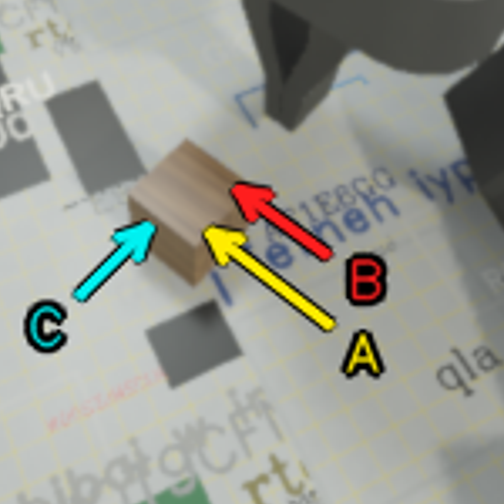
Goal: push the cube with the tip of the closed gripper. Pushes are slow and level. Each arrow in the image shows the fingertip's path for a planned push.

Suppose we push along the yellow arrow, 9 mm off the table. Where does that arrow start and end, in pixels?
From (329, 324) to (210, 232)

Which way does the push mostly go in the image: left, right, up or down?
left

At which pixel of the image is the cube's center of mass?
(190, 212)

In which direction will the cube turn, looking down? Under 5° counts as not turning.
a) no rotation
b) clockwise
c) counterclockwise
a
